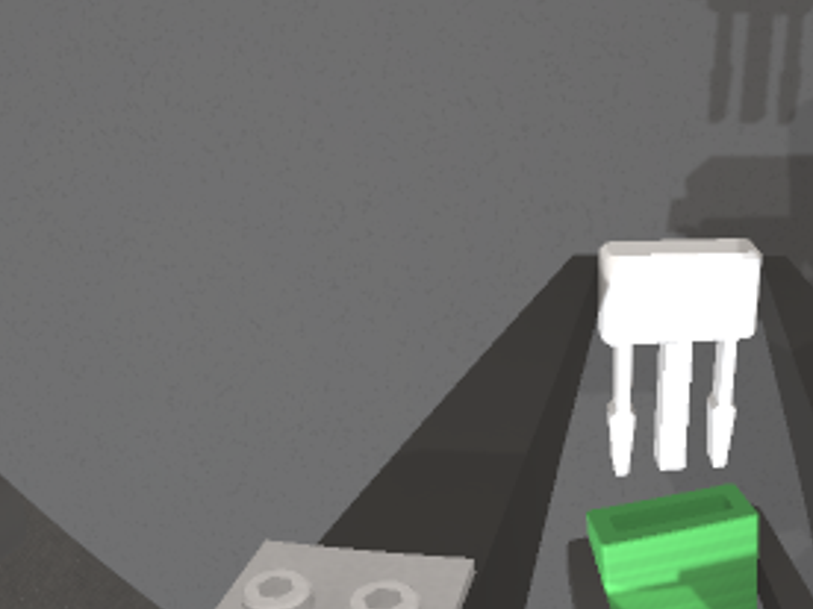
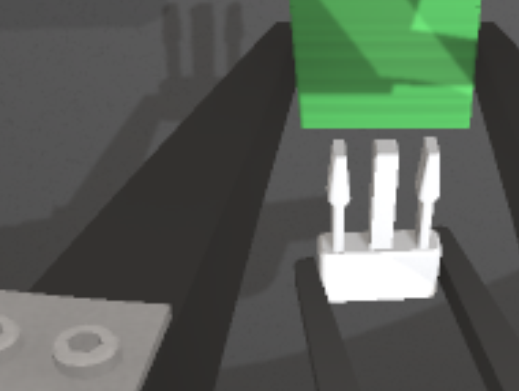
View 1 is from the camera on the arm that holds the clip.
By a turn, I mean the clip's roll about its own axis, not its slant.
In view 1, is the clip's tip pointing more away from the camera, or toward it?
away
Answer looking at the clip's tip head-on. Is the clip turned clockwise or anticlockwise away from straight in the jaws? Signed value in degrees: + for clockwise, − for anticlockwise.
+13
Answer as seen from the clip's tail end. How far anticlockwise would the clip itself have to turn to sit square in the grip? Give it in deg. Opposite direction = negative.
-13
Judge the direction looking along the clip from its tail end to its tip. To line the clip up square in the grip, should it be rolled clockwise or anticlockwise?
clockwise
